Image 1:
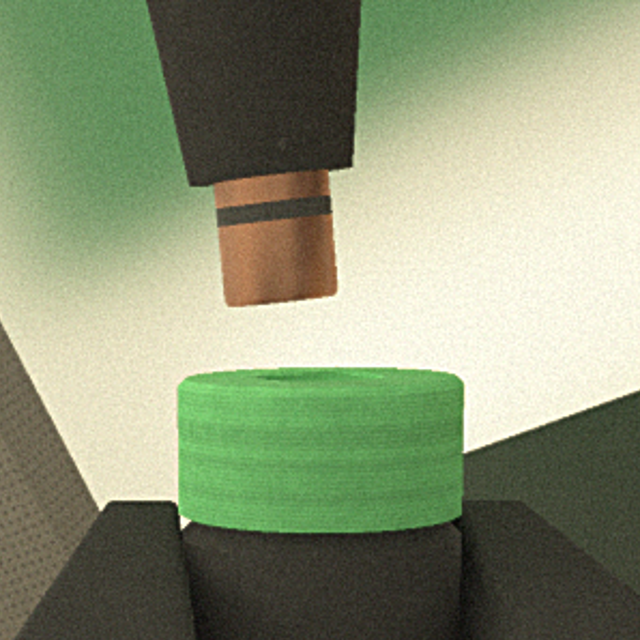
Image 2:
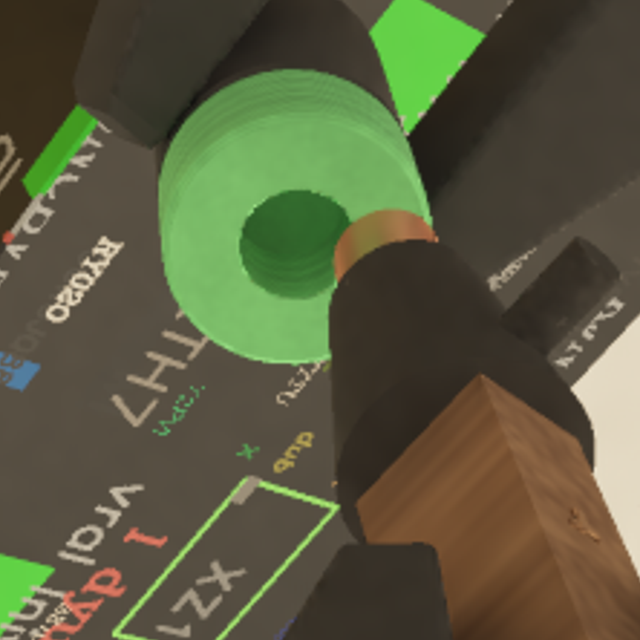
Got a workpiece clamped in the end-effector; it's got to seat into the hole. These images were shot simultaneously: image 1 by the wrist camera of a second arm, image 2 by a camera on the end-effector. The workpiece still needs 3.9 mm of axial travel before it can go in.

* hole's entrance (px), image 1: (319, 376)
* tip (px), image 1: (281, 300)
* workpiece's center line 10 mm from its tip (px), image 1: (262, 87)
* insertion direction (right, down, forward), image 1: [0.02, 0.98, 0.19]
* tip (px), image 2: (385, 254)
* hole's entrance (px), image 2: (297, 245)
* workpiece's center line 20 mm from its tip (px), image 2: (463, 464)
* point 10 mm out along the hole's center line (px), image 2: (313, 327)
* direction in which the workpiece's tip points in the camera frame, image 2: [-0.08, -0.62, 0.78]
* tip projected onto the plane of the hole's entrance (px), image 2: (376, 224)
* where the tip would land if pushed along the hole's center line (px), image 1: (281, 382)

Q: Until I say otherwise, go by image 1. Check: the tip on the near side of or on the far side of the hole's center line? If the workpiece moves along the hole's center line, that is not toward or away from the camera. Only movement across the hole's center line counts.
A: near side

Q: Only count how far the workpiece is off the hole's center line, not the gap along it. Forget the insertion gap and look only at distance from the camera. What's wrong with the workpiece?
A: Too close to the camera.

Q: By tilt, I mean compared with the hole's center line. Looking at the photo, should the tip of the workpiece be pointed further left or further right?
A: It should be pointed further left.

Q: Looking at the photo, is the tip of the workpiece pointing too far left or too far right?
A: It's pointing too far right.

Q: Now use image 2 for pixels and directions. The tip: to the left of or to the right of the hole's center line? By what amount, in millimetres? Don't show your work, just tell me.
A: 4.3 mm right

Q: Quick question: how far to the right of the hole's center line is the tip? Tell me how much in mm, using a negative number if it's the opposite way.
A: 4.3
